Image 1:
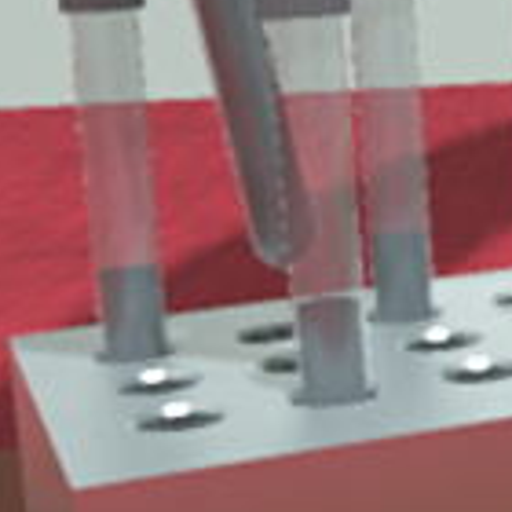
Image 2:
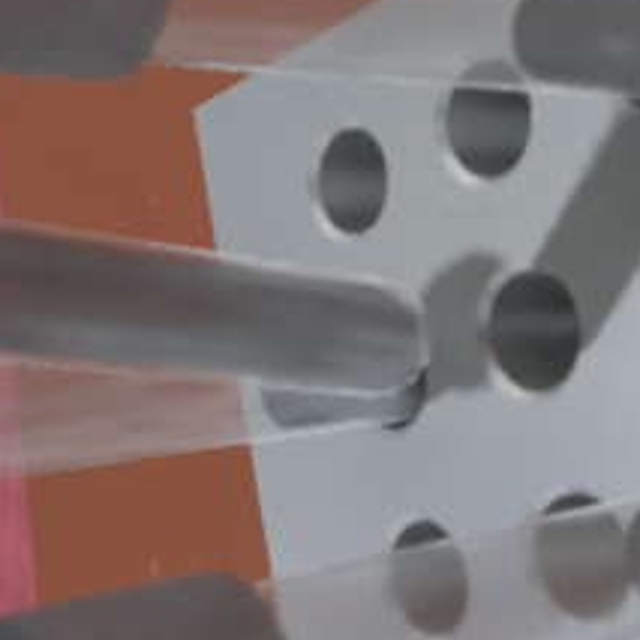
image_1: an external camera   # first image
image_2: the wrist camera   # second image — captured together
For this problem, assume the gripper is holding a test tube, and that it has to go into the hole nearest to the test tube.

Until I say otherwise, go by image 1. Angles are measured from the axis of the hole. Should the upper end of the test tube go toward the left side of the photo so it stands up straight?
No
